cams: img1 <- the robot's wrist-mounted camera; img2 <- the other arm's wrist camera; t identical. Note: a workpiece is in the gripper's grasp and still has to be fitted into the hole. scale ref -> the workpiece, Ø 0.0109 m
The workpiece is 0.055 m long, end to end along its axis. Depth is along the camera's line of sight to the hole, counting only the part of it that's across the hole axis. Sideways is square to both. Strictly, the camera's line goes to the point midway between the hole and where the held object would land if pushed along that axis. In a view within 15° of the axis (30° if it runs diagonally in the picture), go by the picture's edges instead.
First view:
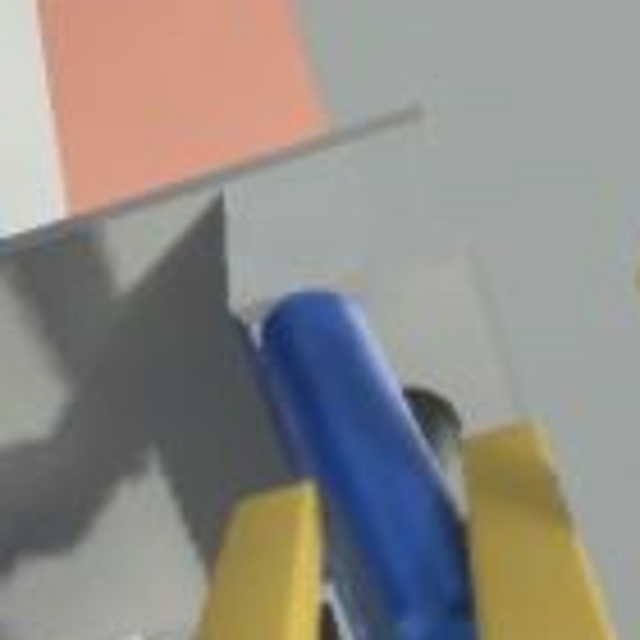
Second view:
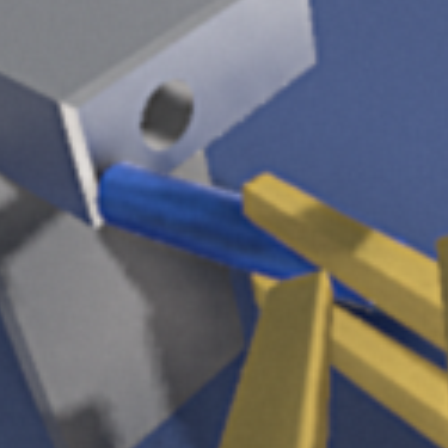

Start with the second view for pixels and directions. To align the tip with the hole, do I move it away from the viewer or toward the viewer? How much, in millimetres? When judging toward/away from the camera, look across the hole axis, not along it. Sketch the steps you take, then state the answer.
The second view: tip at [114, 192], hole at [167, 114]
The first view: tip at [309, 333], hole at [403, 440]
Let g be the gap along the axis, d the offset away from the second view's camera, and s the offset downward in the second view
s ≈ 15.6 mm
In the second view it looks -2.8 mm out along the axis: 0.76 g + 0.65 d - 0.03 s = -2.8
In the first view it looks -6.4 mm across the axis (right is positive): -0.74 d - 0.68 s = -6.4
Solving: g = 1.8 mm, d = -5.7 mm
Final answer: 5.7 mm away
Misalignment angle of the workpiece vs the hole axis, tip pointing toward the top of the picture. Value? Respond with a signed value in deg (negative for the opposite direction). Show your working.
Tip at [114, 192]
30 mm back along its center line: [255, 236]
If it were straight, that would be at [248, 262]
The difference has a component of 26.6 px toward the top of the picture
At about 6.66 px/mm, that's 26.6 / 6.66 = 4.0 mm
Its tail end leans asin(4.0 / 30) = 8° that way, so its tip points toward the bottom of the picture
Final answer: -8
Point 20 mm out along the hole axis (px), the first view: [428, 536]
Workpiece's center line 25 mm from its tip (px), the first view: [364, 458]
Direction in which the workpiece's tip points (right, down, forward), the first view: [-0.22, -0.30, 0.93]
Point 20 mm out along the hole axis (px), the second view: [254, 153]
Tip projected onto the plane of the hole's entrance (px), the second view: [107, 188]
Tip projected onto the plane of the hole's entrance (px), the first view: [308, 326]
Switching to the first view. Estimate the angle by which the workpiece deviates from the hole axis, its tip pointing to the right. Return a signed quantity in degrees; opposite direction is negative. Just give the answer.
-6
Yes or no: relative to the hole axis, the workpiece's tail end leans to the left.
No
